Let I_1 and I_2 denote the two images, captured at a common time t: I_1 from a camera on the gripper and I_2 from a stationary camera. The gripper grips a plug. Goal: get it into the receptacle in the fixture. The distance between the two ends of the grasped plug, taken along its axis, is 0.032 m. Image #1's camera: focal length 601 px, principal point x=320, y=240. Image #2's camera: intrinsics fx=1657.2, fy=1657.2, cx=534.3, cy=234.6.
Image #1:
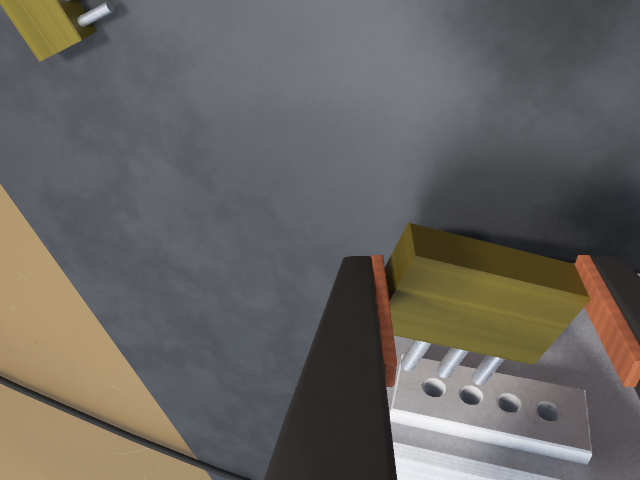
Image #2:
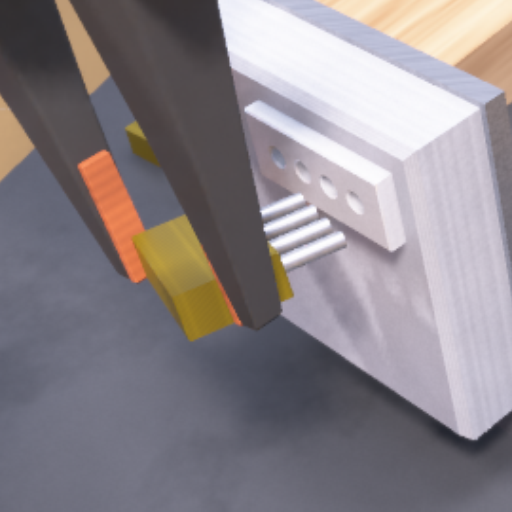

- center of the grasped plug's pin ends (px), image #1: x=425, y=368
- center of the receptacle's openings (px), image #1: x=489, y=399
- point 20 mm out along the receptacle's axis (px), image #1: x=507, y=333
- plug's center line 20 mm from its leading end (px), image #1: x=468, y=305
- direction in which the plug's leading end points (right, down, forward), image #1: [-0.29, 0.72, 0.63]
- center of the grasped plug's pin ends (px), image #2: x=322, y=218
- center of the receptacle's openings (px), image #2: x=315, y=179
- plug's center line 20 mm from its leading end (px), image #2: x=221, y=261
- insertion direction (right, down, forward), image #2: [0.70, -0.51, 0.50]
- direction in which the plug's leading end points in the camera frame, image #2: [0.88, -0.39, 0.29]
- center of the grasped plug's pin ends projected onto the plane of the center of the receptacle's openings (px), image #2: x=360, y=193
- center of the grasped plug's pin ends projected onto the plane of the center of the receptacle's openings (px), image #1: x=420, y=397
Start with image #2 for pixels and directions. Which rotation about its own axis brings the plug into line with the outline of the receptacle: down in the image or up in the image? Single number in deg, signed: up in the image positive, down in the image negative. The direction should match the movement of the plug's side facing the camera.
-15
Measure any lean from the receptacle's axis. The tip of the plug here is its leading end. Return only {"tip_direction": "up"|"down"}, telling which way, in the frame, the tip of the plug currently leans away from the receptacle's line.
{"tip_direction": "down"}
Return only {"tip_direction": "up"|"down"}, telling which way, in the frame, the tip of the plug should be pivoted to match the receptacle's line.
{"tip_direction": "up"}
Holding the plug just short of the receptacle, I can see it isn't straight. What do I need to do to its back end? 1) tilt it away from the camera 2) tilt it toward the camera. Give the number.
2
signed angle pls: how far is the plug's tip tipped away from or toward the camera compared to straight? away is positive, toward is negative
-14°
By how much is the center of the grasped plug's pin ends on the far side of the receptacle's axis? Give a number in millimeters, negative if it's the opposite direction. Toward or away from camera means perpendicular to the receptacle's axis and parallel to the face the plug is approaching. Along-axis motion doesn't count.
-13.1
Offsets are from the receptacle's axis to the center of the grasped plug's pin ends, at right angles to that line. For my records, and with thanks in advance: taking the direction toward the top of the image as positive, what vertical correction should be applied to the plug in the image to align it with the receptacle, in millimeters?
+6.9 mm
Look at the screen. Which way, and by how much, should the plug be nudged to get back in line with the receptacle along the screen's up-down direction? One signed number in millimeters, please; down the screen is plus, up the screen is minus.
-6.9 mm
